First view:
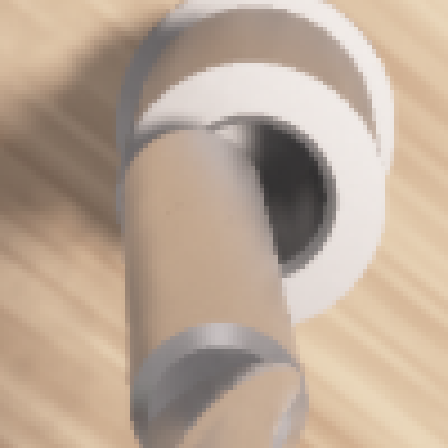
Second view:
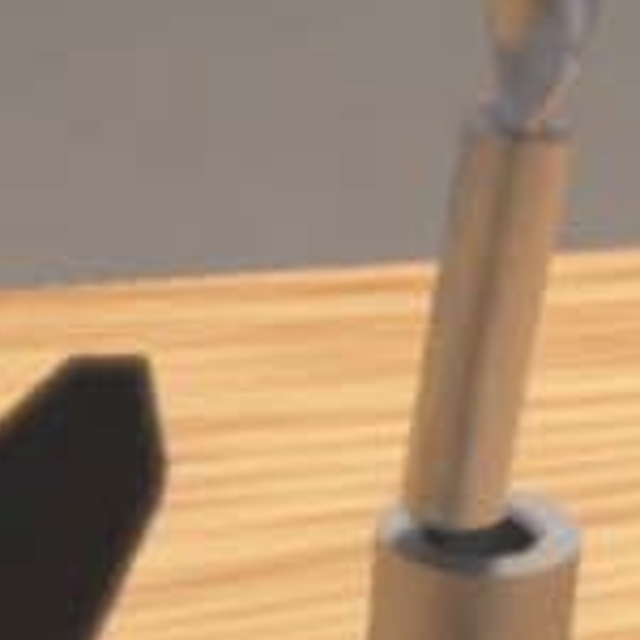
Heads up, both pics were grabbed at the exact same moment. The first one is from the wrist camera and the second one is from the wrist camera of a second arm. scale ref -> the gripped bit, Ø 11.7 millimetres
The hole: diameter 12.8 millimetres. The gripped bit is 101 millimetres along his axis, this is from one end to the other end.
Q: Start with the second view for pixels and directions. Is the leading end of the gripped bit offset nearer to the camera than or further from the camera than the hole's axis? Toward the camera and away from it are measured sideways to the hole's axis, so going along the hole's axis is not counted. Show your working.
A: The second view: leading end at (449, 515), hole at (479, 528)
The first view: leading end at (191, 194), hole at (251, 200)
Let g be the gap along the axis, d the offset away from the second view's camera, and s the offset to the right in the second view
s ≈ -3.4 mm
In the second view it looks 1.2 mm out along the axis: 0.9 g + 0.44 d = 1.2
In the first view it looks -5.0 mm across the axis (right is positive): 0.87 d + 0.5 s = -5.0
Solving: g = 3.2 mm, d = -3.8 mm
Answer: nearer
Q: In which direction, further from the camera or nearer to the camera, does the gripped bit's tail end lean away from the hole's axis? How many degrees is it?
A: 3 degrees further
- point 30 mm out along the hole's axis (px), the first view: (245, 310)
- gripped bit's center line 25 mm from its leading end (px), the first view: (205, 301)
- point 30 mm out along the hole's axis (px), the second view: (501, 277)
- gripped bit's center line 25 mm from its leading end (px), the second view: (487, 301)
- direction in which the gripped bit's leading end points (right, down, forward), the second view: [-0.21, 0.94, 0.26]
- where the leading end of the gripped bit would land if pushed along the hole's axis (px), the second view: (446, 541)
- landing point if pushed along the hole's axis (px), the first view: (193, 184)
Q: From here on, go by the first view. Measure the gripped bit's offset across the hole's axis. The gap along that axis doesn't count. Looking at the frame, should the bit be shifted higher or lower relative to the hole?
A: Lower
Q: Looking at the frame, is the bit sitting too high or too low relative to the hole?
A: Too high
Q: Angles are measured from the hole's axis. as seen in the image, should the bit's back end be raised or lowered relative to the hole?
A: it should be raised.
